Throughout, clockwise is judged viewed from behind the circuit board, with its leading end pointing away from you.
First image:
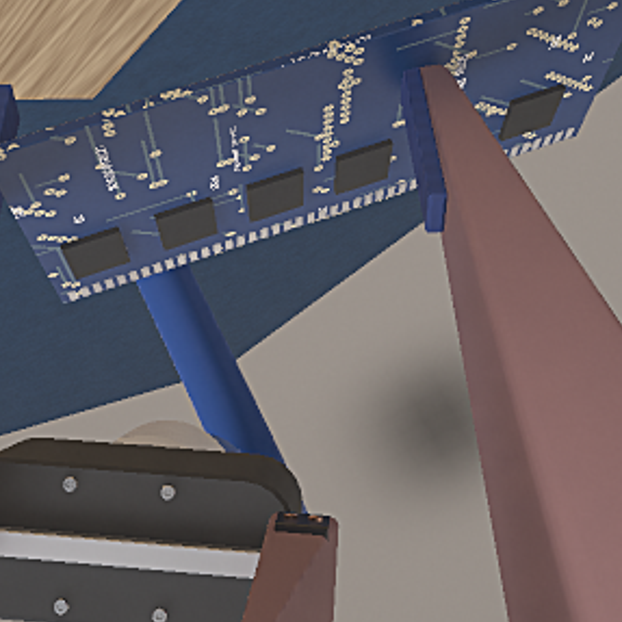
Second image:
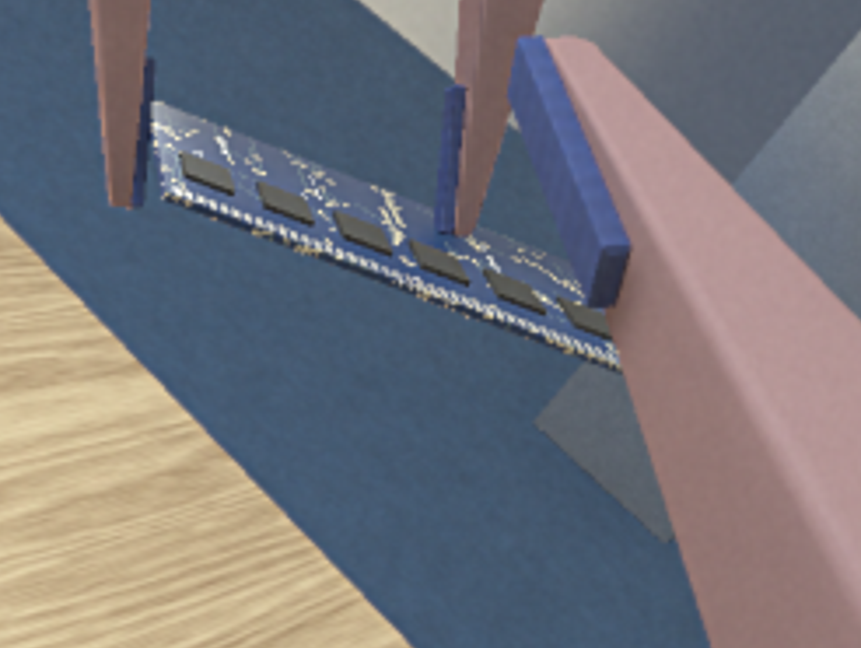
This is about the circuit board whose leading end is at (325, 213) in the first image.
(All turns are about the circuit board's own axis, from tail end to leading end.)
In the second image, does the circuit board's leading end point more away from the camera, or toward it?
toward
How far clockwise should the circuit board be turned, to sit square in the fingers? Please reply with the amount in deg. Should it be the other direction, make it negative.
17
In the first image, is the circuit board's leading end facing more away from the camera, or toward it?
away
